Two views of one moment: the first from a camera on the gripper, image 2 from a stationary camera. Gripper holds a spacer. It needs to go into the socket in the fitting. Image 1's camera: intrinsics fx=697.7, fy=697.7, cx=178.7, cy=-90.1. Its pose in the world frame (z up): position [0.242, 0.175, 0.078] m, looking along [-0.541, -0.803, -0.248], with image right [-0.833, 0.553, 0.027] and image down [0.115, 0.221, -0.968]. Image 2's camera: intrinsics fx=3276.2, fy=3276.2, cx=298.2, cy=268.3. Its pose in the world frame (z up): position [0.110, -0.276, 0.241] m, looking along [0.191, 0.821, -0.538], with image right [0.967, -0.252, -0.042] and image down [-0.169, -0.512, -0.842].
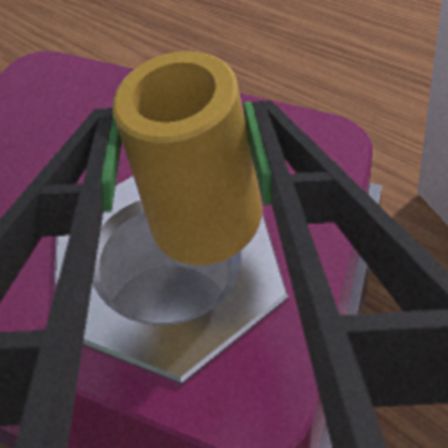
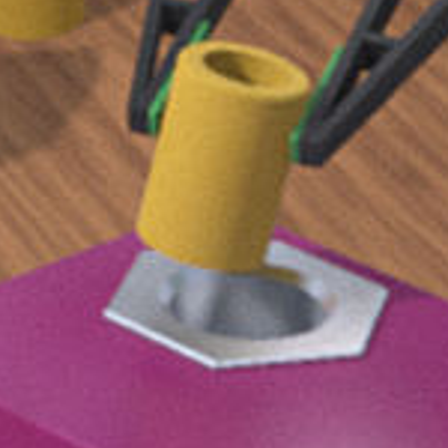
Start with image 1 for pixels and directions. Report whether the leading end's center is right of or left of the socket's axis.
right
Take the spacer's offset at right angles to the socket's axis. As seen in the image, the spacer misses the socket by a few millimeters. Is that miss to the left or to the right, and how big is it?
To the right, 6.9 mm
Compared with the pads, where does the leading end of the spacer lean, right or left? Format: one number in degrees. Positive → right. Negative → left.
8.9
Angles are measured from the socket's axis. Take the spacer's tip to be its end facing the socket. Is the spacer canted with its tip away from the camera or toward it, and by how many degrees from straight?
Tip away from the camera, 4.0°
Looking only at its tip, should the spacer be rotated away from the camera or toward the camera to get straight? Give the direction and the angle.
Toward the camera, 4.0°
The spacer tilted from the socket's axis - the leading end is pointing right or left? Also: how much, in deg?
right, 8.9°
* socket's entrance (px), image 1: (164, 253)
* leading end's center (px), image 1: (205, 212)
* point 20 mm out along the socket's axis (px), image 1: (158, 158)
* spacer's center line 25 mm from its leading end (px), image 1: (175, 96)
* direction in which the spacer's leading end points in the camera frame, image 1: [0.19, 0.87, 0.46]
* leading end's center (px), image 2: (202, 241)
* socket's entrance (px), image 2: (247, 299)
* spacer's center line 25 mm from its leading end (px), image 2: (244, 75)
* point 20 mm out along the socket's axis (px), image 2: (257, 166)
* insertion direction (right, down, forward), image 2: [-0.07, 0.90, 0.43]
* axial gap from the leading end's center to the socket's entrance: 0.0078 m
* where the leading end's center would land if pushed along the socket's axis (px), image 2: (198, 291)
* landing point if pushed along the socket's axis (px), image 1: (206, 247)
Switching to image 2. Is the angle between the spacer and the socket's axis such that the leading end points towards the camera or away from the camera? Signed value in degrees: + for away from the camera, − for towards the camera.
-1.2
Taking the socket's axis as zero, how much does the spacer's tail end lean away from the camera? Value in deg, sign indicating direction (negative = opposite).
1.2
